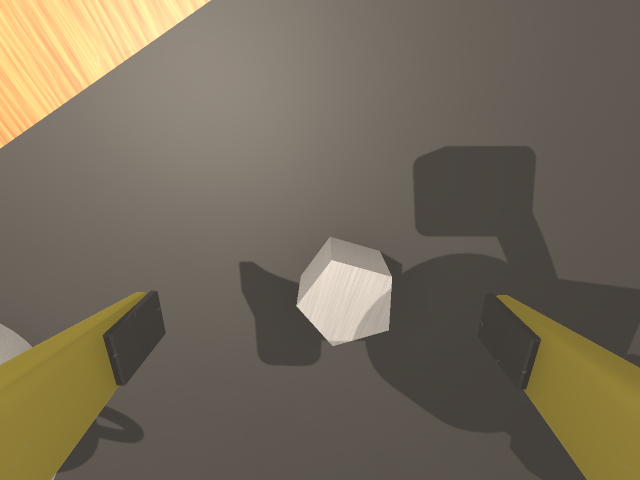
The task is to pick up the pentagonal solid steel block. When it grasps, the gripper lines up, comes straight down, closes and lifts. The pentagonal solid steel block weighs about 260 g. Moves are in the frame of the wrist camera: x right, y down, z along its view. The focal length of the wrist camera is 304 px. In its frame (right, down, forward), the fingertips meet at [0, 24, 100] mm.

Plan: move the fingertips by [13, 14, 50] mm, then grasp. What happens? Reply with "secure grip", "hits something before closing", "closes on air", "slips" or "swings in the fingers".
secure grip

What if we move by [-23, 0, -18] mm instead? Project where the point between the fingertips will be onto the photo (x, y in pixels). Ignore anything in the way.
[235, 329]

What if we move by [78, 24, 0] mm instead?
[557, 385]

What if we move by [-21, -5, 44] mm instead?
[276, 280]

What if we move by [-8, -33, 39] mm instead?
[304, 221]

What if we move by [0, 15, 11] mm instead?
[321, 348]

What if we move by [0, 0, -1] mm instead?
[321, 314]

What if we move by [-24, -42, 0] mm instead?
[247, 187]
